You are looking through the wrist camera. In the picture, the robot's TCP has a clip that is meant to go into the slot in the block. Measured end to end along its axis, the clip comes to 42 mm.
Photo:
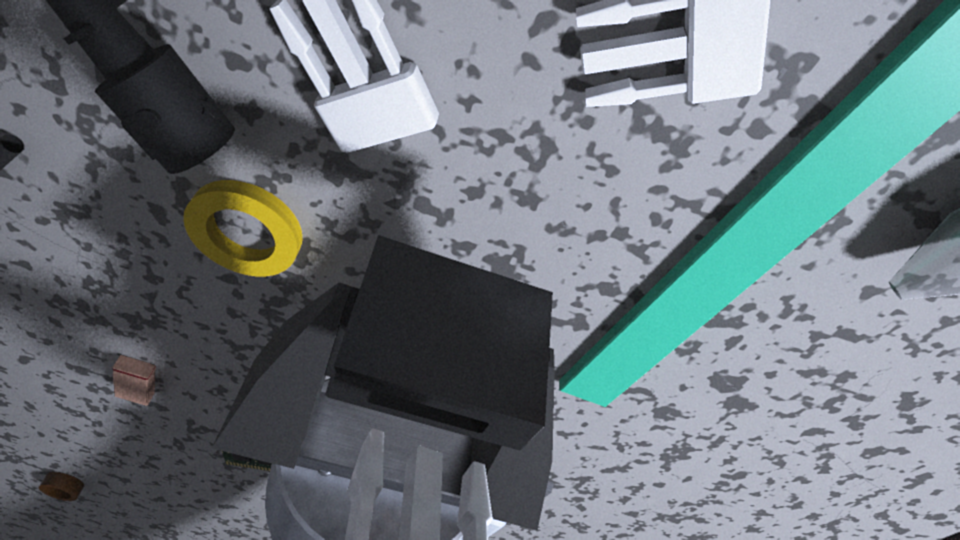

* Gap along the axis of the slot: 12.7 mm
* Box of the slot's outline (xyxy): [364, 389, 490, 433]
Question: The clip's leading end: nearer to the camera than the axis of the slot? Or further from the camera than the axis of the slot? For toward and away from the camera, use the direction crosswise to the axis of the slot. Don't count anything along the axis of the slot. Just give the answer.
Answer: Nearer
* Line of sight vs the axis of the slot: 63°
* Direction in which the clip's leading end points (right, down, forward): [-0.03, -0.52, 0.85]
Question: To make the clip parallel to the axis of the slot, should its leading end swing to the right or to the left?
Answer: Right
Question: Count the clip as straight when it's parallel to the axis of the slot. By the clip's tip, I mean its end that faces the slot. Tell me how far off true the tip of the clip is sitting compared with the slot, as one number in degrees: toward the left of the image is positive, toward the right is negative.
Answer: 6°
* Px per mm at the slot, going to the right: 4.6
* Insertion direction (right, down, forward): [0.13, -0.74, 0.66]
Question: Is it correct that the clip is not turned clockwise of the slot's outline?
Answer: No
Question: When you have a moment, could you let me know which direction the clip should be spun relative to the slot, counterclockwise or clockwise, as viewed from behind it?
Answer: Counterclockwise
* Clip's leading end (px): (424,455)
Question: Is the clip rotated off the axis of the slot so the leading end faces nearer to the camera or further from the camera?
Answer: Further
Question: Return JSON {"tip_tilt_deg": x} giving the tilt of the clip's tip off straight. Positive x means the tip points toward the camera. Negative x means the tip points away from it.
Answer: {"tip_tilt_deg": -18}
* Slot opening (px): (427,412)
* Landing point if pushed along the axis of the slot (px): (436,397)
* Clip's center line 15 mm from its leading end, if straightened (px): (408,536)
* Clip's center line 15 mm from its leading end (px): (419,524)
